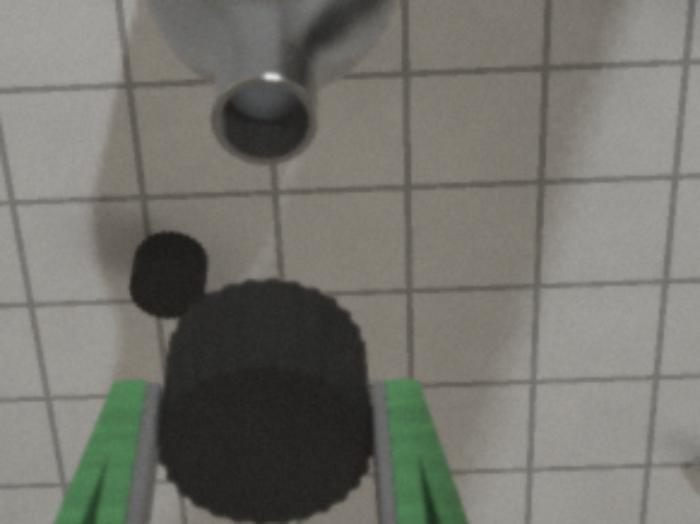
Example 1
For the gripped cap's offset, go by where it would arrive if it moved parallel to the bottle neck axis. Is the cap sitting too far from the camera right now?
Yes
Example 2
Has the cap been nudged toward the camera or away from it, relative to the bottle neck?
Away from it
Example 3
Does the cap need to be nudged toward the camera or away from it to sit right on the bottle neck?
Toward it
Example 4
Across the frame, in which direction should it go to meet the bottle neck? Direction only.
left
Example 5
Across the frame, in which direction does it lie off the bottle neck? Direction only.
right
